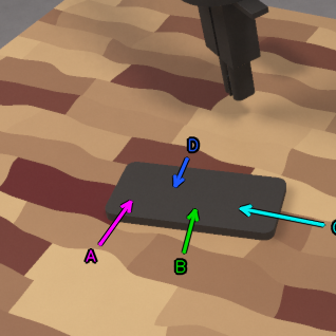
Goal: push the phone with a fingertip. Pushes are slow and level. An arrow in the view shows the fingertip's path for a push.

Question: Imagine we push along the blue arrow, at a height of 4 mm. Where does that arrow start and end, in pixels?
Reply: From [187, 158] to [175, 185]

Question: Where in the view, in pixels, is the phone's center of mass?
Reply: [197, 199]

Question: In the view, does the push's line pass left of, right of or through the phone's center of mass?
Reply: Left of it

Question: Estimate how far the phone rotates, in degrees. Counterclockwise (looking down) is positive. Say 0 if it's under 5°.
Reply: 21
